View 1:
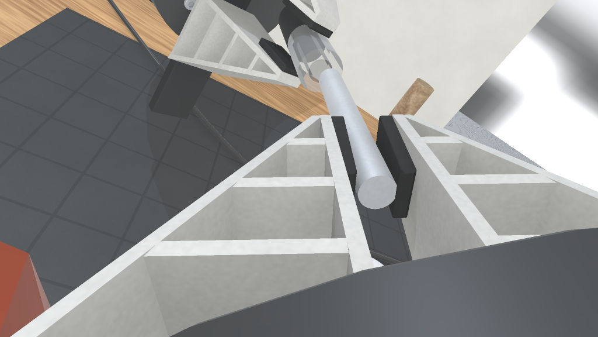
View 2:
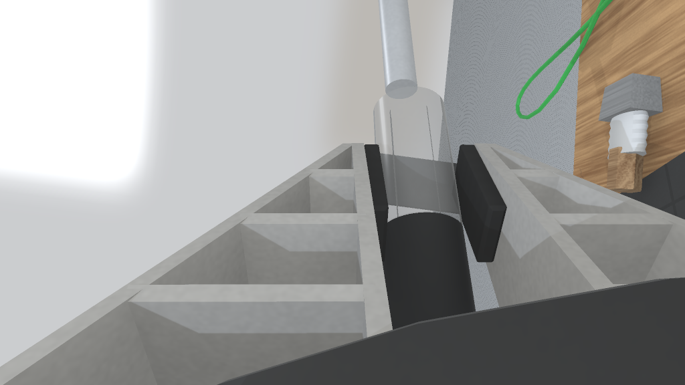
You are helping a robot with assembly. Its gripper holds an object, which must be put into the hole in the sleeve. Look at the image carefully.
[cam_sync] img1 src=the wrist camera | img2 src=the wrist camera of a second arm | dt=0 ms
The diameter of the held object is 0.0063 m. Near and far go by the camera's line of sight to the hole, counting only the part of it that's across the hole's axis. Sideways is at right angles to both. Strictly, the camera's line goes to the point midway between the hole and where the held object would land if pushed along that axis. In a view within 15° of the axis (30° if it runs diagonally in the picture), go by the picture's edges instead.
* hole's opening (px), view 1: (320, 71)
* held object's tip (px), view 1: (330, 79)
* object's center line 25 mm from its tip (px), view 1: (345, 115)
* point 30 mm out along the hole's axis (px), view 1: (344, 119)
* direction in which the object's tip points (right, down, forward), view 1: [-0.07, -0.51, 0.86]
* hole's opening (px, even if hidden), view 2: (408, 111)
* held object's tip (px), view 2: (401, 89)
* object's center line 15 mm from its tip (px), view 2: (395, 31)
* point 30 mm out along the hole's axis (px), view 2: (398, 6)
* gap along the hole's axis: 6.7 mm
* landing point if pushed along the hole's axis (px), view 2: (403, 115)
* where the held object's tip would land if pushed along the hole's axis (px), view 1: (325, 70)
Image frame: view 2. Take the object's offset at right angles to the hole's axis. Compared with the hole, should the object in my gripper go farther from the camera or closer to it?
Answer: It should go closer to the camera.
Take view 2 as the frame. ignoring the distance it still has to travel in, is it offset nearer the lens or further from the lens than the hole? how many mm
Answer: further from the lens, 1.1 mm
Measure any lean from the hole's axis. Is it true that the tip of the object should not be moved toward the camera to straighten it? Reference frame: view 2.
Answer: No
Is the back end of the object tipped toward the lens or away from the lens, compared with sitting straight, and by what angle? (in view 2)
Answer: Toward the lens, 6°
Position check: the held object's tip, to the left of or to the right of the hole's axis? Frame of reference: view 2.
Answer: left
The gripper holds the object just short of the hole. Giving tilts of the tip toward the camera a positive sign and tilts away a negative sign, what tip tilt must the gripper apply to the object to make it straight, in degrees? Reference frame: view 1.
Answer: +6°
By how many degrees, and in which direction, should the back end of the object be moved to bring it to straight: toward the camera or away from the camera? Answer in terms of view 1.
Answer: 6°, away from the camera
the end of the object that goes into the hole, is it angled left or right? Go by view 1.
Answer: right
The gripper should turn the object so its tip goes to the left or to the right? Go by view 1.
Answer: So the tip goes to the left.
